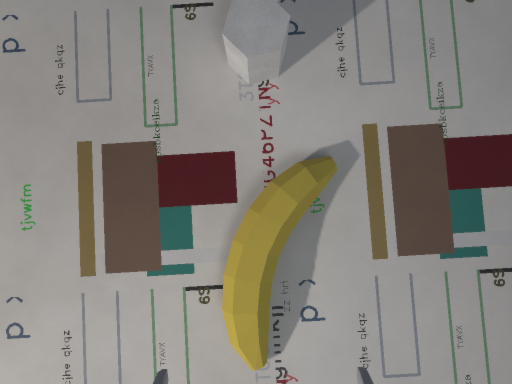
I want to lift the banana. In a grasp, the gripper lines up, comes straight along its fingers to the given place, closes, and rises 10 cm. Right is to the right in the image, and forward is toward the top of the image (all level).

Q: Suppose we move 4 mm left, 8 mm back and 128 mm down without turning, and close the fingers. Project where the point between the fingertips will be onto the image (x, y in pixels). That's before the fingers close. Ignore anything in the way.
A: (254, 311)

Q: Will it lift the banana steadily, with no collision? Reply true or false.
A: true

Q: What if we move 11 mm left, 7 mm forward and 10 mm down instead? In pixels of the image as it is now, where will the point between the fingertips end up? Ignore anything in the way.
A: (229, 342)

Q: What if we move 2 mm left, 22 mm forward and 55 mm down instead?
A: (256, 278)

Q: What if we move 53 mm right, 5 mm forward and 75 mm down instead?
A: (364, 307)

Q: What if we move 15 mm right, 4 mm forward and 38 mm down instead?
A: (297, 329)
